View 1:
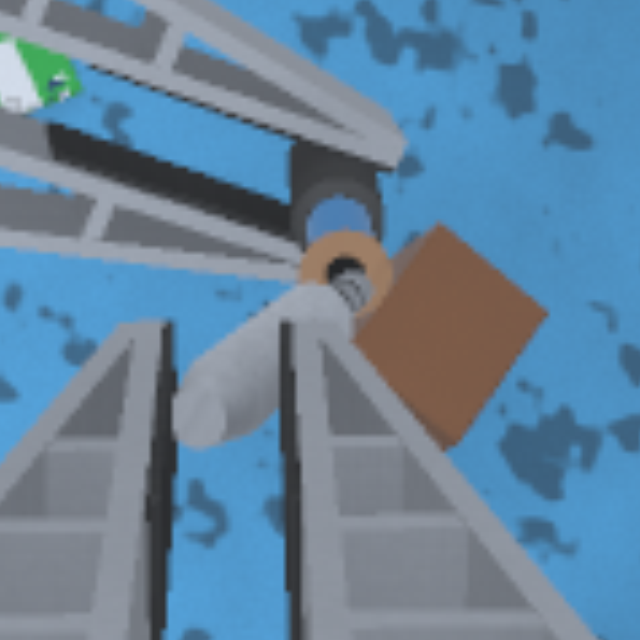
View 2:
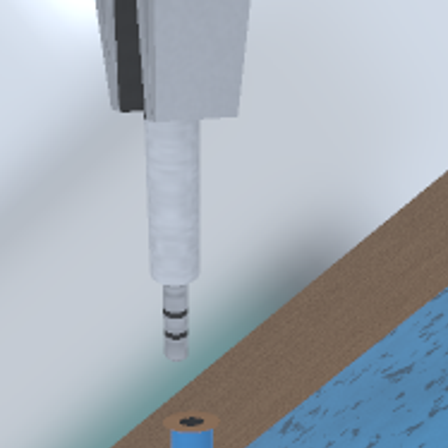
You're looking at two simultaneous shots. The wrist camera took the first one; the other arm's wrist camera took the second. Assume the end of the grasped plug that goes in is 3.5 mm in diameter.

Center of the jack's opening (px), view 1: (345, 274)
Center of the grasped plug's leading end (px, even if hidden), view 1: (355, 288)
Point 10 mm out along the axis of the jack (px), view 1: (349, 308)
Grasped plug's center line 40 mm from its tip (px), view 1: (219, 400)
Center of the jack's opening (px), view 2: (191, 421)
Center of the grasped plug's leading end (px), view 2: (176, 356)
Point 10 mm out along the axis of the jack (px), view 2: (190, 357)
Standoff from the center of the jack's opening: 10 mm
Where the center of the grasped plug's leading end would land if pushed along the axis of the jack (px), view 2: (178, 422)
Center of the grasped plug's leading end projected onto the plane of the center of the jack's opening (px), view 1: (350, 254)
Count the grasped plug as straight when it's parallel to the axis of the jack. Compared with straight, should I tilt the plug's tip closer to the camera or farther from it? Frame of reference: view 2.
Closer to the camera.
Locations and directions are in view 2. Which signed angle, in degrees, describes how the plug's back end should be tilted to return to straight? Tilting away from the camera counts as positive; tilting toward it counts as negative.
+18°
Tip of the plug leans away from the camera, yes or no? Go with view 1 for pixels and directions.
Yes
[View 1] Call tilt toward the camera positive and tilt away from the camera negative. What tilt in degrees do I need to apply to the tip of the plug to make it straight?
+8°
